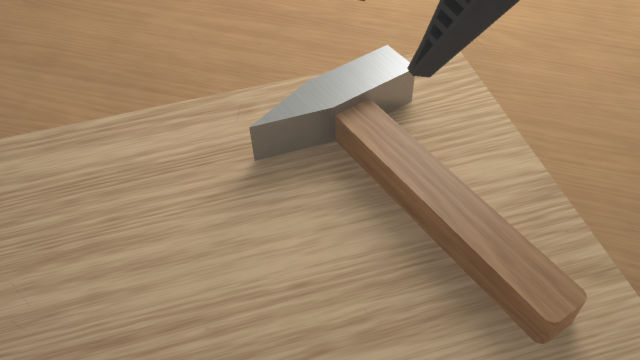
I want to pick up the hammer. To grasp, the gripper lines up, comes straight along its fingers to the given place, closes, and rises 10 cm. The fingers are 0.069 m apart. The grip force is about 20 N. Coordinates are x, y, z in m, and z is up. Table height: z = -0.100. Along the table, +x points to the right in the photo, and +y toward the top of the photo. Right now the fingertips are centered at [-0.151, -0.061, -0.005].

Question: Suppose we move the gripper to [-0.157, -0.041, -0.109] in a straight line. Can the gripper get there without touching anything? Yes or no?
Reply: No
